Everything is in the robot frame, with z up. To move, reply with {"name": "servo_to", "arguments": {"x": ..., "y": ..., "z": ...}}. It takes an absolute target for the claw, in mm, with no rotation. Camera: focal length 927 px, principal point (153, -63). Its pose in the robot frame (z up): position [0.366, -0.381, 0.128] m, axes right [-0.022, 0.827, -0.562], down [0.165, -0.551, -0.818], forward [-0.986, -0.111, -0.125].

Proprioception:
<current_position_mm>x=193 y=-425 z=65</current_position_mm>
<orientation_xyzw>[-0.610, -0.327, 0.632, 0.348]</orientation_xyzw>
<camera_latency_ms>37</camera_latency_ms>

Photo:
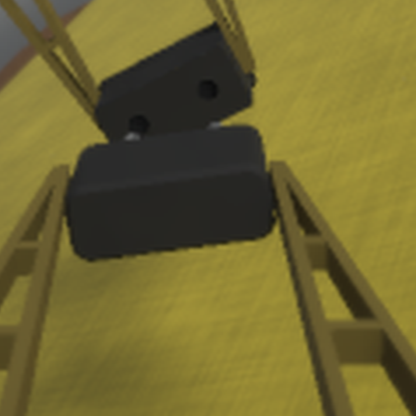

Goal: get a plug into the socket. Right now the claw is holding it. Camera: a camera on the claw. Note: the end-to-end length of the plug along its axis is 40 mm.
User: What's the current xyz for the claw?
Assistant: x=193 y=-425 z=65
